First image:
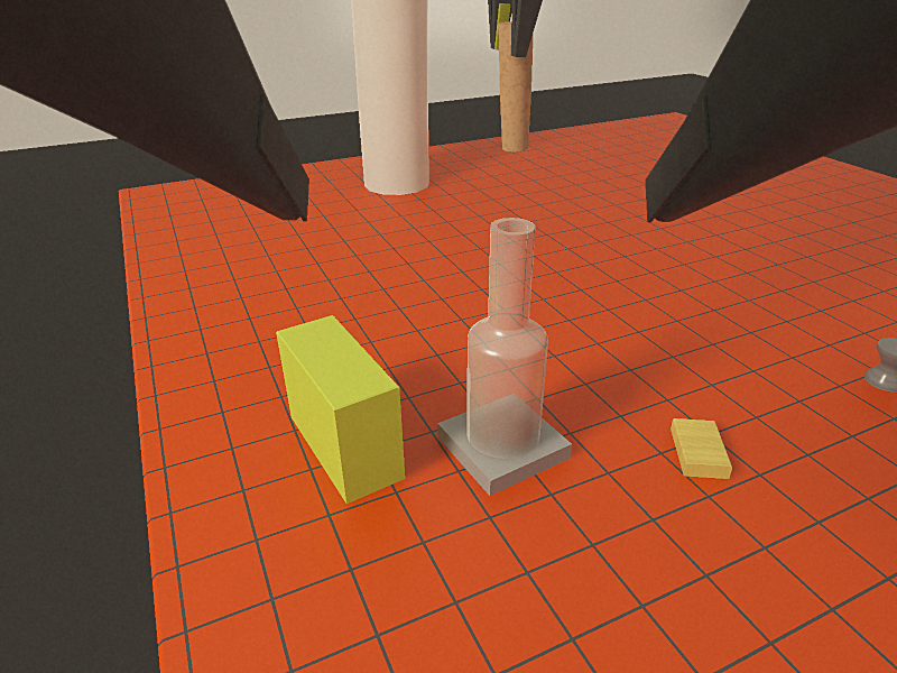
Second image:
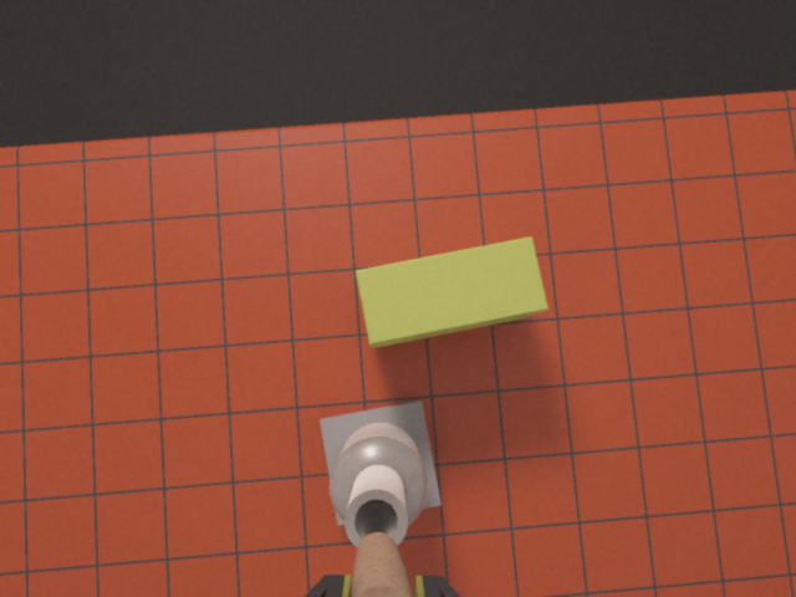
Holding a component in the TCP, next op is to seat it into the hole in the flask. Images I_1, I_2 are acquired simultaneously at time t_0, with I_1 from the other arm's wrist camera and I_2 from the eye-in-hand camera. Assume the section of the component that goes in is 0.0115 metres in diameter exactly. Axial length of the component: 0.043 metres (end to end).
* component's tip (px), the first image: (515,148)
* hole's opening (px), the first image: (512,226)
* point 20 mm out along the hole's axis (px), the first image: (515,177)
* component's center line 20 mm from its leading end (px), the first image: (515,92)
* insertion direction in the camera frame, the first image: [0.01, 0.85, 0.53]
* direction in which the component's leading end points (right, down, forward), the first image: [0.05, 0.86, 0.51]
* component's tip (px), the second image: (377,553)
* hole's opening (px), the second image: (376,521)
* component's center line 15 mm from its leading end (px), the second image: (379,572)
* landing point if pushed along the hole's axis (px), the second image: (379,521)
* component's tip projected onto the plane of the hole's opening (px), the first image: (511,225)

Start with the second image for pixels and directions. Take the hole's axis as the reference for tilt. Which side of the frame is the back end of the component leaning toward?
Right

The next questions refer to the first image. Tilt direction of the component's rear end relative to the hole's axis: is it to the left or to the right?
left

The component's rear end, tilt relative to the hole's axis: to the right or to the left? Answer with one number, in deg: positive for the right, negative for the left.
-2.3

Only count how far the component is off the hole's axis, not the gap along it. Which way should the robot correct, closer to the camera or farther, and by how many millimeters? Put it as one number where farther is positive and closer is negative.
-0.7 mm

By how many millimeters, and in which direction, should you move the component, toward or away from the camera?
0.7 mm toward the camera
